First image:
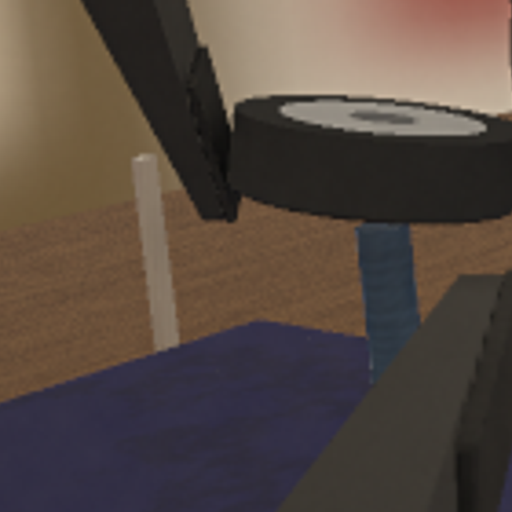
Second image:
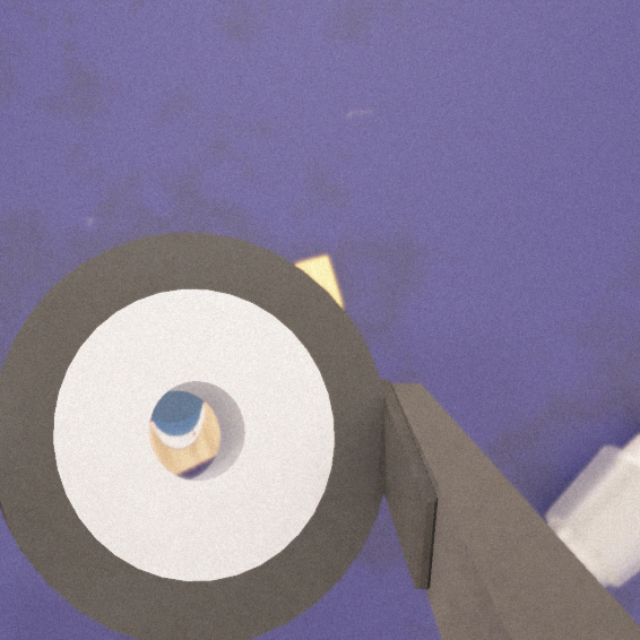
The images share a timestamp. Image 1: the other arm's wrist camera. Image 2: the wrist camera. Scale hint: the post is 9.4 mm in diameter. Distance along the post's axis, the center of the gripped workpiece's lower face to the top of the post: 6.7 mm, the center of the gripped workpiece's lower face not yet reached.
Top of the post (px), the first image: (382, 225)
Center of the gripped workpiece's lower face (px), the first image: (376, 194)
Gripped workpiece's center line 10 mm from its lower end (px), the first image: (382, 135)
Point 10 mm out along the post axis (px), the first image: (376, 168)
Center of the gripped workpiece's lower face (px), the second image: (176, 435)
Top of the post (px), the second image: (172, 388)
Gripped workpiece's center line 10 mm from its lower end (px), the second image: (192, 431)
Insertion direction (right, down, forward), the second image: [0.01, 0.22, 0.98]
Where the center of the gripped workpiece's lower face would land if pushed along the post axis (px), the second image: (176, 437)
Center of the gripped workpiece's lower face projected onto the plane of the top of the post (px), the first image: (380, 233)
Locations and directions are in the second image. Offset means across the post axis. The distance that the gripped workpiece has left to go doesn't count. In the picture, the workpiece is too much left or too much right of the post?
Too much right
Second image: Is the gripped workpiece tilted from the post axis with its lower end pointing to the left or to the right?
Left
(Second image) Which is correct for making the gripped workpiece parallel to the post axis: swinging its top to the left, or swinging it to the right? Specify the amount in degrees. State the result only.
Left, 12°
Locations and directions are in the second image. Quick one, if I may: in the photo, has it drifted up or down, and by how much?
Down, 7 mm
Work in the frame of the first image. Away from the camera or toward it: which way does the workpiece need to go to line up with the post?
away
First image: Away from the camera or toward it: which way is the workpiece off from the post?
toward
